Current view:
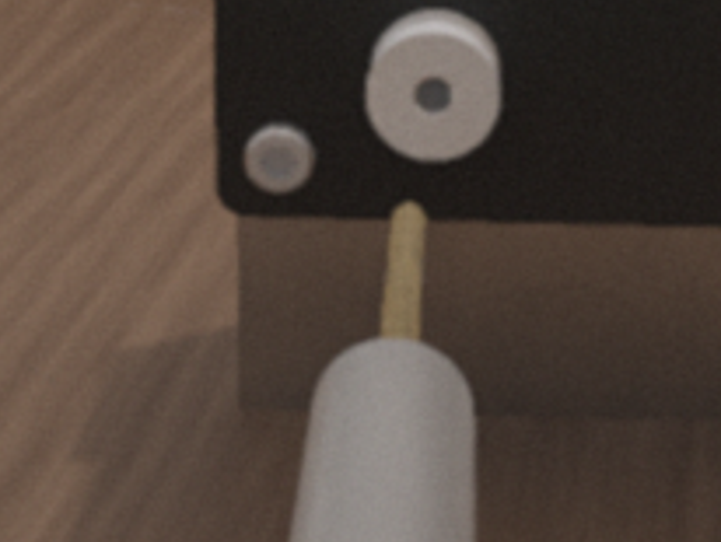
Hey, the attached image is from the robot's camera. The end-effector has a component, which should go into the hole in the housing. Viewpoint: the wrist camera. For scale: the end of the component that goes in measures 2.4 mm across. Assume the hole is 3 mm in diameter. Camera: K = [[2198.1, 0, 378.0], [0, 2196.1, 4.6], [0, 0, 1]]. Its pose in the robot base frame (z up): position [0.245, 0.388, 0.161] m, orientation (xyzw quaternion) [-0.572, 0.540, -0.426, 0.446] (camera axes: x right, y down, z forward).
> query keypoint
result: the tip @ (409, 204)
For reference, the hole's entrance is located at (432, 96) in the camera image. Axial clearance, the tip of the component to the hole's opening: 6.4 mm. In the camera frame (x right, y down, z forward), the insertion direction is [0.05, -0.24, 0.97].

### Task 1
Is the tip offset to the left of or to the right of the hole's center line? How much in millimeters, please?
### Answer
0.8 mm left

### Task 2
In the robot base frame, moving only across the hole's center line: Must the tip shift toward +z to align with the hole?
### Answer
yes

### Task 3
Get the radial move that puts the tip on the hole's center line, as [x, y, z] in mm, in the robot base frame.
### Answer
[0.0, -1.5, 6.8]

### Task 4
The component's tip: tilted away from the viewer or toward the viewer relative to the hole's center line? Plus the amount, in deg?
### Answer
0°

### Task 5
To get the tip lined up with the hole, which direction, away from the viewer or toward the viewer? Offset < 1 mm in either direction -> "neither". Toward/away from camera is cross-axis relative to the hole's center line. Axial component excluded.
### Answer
toward

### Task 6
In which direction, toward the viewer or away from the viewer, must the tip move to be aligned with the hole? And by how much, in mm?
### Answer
6.9 mm toward

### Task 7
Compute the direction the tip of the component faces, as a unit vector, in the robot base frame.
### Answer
[1.00, 0.01, 0.00]

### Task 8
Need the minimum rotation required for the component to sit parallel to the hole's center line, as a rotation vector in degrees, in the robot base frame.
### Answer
[0, 0, -1]

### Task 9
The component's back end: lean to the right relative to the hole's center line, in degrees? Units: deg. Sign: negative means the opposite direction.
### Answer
1

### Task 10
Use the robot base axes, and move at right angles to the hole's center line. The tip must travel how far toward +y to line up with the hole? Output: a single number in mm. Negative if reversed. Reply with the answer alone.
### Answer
-1.5

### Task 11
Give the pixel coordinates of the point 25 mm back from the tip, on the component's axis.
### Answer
(399, 327)

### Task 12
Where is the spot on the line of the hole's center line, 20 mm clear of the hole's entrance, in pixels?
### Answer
(424, 175)

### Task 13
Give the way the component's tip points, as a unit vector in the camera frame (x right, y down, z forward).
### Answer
[0.04, -0.24, 0.97]

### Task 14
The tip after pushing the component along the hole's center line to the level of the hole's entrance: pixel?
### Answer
(413, 178)

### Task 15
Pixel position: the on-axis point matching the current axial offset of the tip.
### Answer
(430, 119)

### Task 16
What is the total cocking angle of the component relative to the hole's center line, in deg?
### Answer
1
